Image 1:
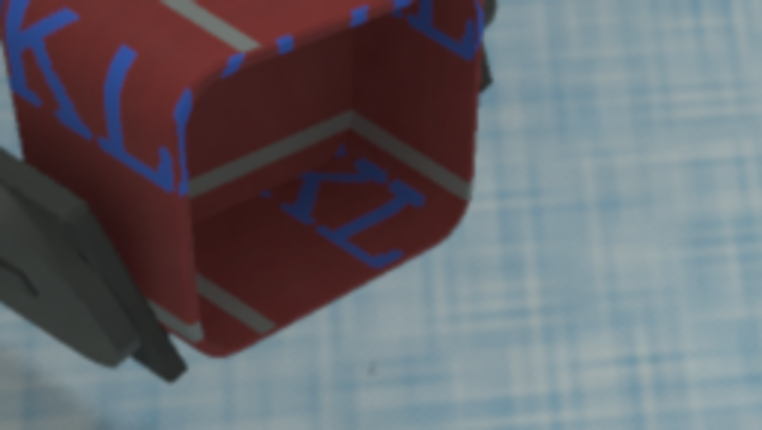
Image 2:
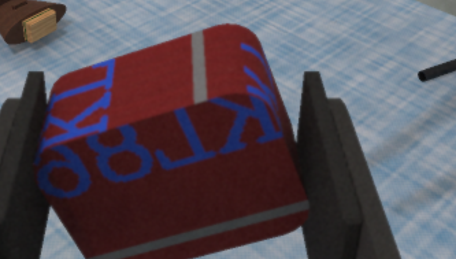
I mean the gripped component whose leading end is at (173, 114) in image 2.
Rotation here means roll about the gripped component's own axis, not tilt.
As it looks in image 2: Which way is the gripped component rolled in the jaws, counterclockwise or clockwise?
Counterclockwise

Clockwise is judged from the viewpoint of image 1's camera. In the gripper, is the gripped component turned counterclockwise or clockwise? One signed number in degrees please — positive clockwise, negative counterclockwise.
21

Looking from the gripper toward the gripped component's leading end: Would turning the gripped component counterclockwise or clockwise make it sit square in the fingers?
Clockwise

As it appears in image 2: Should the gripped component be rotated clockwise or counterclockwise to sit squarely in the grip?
Clockwise
